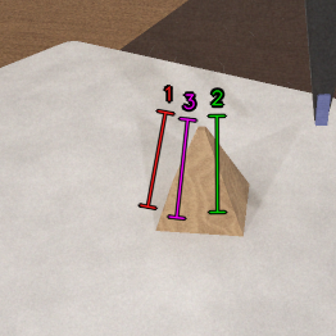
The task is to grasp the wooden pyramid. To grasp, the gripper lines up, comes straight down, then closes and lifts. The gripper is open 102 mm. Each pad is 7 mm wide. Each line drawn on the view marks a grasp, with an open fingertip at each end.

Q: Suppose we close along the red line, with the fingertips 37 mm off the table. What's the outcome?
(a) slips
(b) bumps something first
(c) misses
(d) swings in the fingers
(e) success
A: c
